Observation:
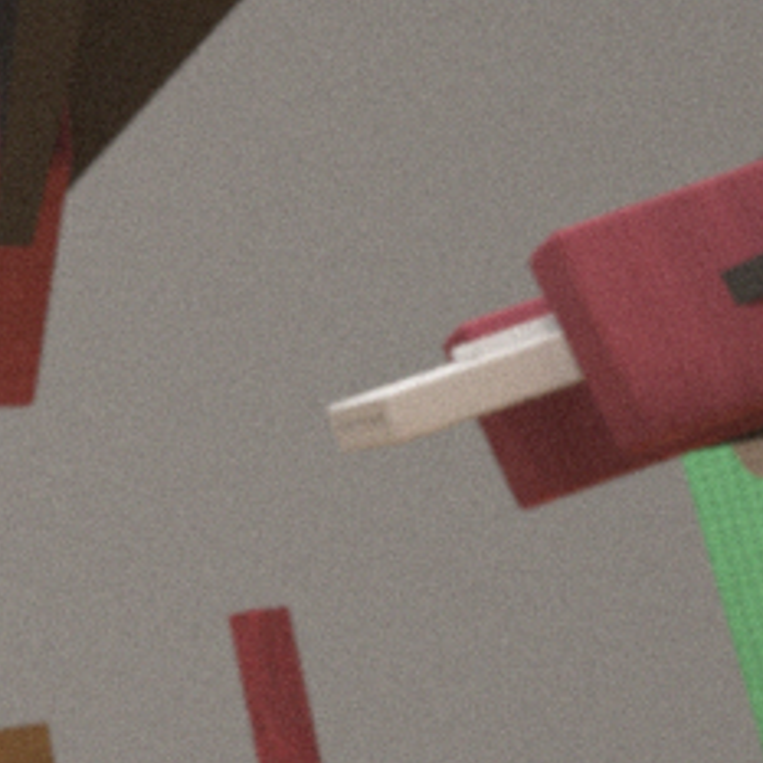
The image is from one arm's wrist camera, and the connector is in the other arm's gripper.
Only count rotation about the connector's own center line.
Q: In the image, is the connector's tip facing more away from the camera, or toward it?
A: Toward
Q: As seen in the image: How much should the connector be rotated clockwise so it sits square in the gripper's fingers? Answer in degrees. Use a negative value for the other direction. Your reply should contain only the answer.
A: -13
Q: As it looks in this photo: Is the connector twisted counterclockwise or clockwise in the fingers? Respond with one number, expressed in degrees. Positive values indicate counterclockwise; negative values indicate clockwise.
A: -13
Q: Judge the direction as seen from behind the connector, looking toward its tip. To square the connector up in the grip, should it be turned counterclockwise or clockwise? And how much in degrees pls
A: 13 degrees clockwise
